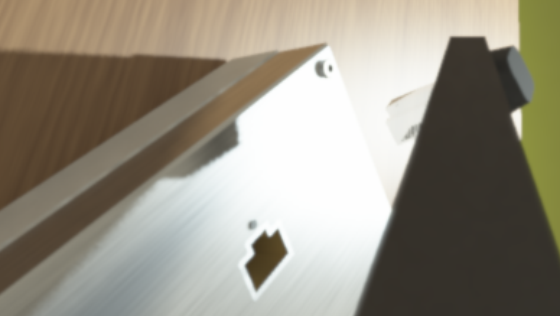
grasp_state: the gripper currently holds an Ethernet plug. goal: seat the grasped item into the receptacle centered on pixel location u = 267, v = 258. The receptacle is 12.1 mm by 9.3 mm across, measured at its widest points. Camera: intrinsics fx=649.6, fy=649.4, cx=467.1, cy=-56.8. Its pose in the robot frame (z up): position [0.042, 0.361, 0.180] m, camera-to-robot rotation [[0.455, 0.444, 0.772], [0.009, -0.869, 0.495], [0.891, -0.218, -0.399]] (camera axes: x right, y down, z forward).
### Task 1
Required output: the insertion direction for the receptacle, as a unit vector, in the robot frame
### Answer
[0.00, 0.00, -1.00]
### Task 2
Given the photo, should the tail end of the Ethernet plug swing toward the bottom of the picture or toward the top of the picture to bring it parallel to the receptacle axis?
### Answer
down
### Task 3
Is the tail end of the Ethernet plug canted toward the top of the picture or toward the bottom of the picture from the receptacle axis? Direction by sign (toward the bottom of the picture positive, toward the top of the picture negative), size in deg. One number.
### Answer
-13
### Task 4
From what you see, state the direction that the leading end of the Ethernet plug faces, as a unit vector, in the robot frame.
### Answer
[-0.01, -0.24, -0.97]
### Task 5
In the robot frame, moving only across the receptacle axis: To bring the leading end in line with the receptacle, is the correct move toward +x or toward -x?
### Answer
-x
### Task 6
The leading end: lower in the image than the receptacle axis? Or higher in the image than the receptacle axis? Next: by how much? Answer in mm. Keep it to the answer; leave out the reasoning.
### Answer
27 mm higher
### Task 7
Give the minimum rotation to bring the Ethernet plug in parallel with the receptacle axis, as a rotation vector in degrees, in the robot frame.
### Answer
[14, 0, 0]
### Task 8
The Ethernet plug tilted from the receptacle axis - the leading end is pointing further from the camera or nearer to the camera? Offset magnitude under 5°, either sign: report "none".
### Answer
none
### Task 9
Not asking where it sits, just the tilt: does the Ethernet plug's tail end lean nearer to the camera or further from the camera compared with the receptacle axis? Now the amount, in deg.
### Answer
3° further
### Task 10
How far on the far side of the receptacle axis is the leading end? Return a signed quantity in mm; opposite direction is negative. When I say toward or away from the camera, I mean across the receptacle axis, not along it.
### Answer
22
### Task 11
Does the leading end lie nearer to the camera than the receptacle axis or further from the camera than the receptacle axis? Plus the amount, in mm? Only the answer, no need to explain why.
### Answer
22 mm further
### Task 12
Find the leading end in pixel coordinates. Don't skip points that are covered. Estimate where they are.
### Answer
(397, 123)
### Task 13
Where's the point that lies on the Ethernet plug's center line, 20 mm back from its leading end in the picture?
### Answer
(468, 94)
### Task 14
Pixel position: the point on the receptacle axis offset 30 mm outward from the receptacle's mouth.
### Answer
(383, 255)
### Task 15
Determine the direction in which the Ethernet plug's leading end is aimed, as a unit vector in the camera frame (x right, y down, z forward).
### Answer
[-0.87, 0.42, 0.26]
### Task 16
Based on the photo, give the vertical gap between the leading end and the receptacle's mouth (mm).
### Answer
21
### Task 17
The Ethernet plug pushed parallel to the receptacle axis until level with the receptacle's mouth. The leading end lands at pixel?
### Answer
(330, 131)
